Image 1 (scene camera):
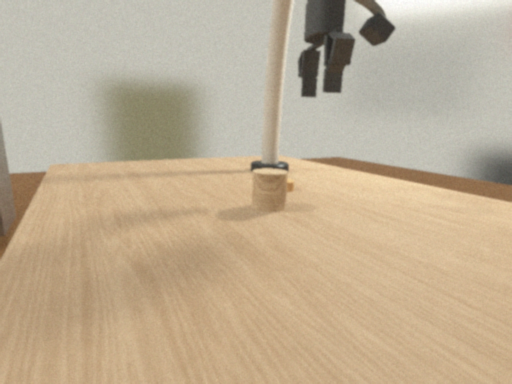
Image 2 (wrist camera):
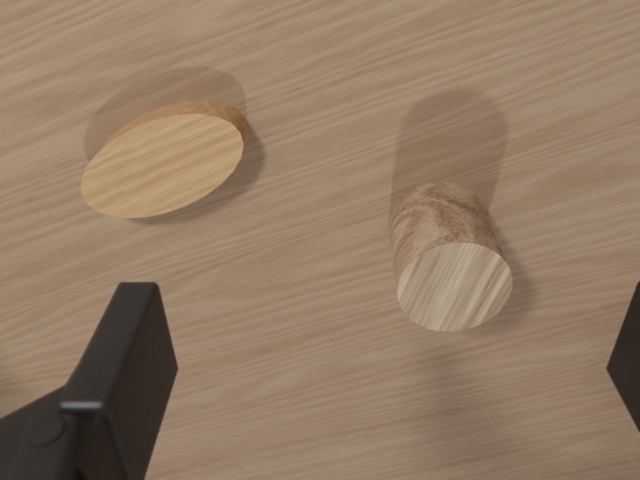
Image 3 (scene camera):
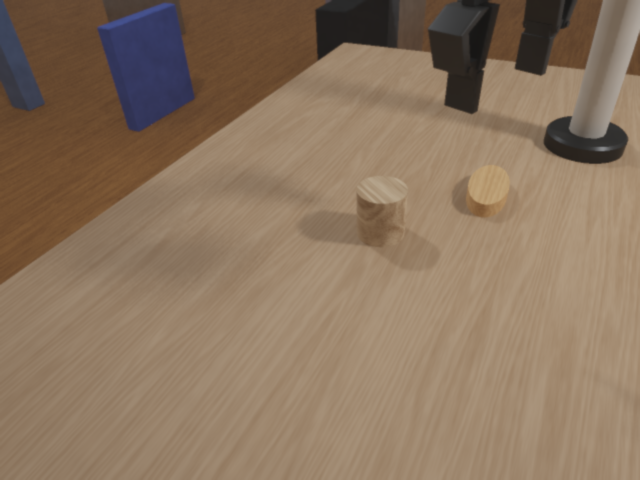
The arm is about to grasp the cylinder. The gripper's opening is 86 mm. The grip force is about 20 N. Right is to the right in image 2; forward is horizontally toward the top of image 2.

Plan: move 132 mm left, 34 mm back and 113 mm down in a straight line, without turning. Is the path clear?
Yes.
